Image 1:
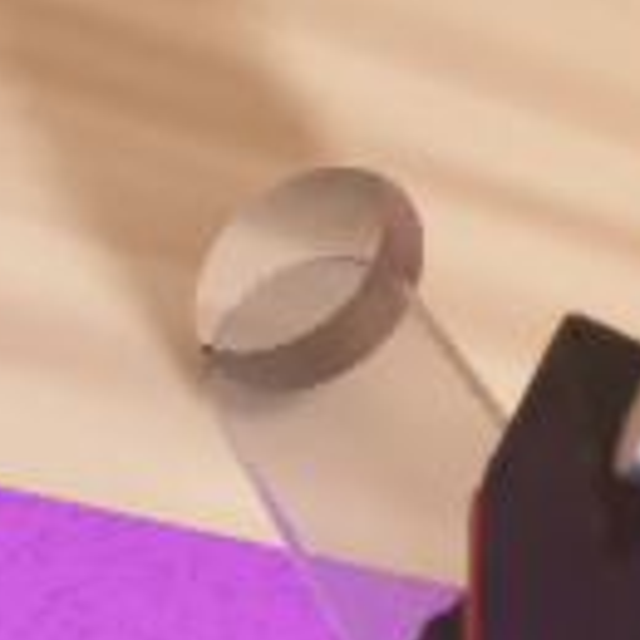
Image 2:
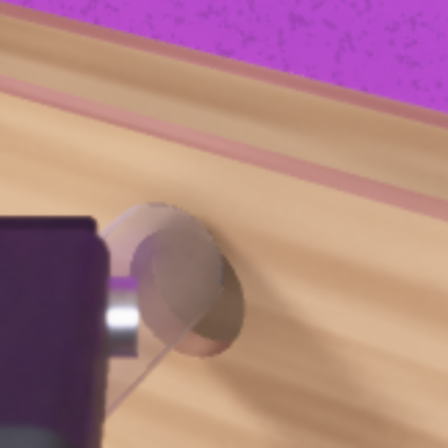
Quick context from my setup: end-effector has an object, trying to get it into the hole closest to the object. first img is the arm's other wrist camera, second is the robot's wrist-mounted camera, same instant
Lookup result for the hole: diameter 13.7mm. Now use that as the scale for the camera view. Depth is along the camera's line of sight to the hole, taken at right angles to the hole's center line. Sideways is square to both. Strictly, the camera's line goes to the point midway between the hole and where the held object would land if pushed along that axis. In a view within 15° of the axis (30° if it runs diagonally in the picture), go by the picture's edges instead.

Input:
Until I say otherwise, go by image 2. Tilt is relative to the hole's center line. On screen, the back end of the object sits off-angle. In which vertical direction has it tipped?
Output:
Down
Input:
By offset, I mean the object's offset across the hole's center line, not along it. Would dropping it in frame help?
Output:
Yes
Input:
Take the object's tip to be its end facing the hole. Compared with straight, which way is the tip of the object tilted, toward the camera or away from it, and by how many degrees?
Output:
Away from the camera, 8°
